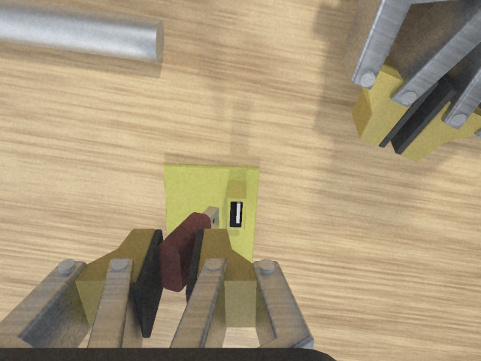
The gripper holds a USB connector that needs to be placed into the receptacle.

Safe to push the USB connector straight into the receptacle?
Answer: No. Tilt the USB connector's rear end 21° right, pivoting on its tip. Roll it 3° clockwise, as seen from its rear end. Move the USB connector 8.9 mm right and 1.7 mm closer to the camera. Then slide it straight in.
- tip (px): (214, 219)
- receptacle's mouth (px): (236, 214)
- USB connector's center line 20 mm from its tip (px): (192, 244)
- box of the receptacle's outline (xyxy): [229, 201, 242, 227]
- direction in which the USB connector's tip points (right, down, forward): [0.34, -0.37, 0.86]
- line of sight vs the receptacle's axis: 31°
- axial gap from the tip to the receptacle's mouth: 2.0 mm
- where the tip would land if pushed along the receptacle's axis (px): (214, 216)
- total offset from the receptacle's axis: 9.0 mm
